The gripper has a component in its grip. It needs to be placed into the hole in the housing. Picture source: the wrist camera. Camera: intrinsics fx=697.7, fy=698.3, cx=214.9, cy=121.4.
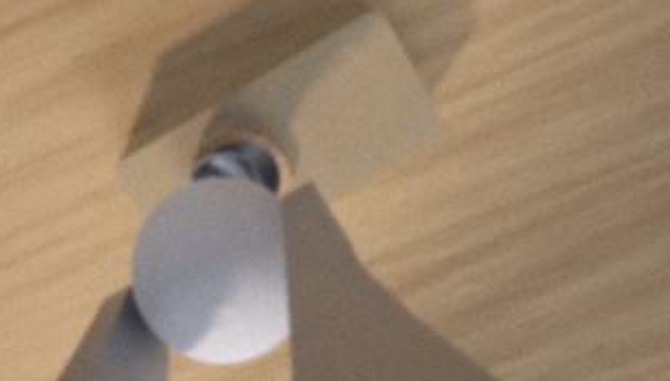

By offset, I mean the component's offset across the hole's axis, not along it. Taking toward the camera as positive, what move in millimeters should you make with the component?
0.9 mm

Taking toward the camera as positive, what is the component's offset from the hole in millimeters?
-0.9 mm

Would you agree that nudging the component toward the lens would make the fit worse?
No

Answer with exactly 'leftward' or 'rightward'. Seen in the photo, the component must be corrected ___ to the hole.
rightward

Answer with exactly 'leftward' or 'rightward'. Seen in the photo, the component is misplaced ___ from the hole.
leftward
